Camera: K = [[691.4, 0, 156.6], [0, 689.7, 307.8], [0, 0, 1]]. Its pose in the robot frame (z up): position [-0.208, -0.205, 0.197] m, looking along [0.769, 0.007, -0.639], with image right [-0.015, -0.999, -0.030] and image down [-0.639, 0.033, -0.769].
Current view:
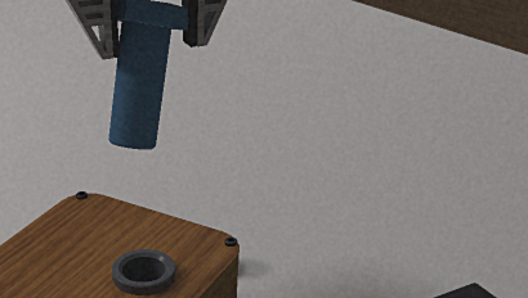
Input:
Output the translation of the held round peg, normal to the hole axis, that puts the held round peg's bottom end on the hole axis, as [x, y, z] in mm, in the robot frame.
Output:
[-0.4, -1.6, 0.0]
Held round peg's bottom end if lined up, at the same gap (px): [137, 146]
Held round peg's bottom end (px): [131, 145]
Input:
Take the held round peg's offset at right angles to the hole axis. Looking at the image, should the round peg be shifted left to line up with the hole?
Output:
No
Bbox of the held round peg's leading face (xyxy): [111, 141, 152, 149]
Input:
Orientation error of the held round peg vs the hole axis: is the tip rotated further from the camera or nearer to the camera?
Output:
Nearer
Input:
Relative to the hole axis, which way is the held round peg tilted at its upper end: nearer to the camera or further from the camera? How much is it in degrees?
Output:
Further, 19.0°
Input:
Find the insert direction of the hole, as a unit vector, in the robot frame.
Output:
[0.00, 0.00, -1.00]
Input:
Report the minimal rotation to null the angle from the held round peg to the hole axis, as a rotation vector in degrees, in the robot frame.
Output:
[-10, -19, 0]
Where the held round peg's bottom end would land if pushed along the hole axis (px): [138, 266]
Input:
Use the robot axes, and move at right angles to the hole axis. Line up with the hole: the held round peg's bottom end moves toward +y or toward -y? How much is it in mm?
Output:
-y, 2 mm
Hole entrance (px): [143, 266]
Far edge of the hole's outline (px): [142, 254]
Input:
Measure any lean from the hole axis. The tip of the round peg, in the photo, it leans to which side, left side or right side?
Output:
left
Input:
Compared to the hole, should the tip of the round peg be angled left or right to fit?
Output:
Right.
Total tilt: 21.6°
